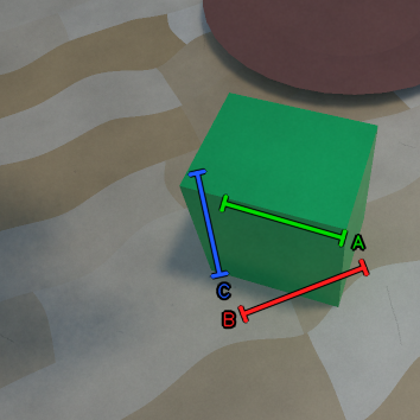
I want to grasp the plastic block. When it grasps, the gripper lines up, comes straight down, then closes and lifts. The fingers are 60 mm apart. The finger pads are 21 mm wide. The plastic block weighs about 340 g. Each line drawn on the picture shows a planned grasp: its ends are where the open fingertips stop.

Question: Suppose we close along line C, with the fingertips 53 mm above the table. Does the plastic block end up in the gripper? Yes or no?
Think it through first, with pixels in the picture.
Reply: Open fingertips: [197, 172] and [219, 274]
Way in: clear.
The fingers overlap it by 33 mm from their tips.
They meet a corner or a slope.
That's too steep for friction to hold.
Answer: No
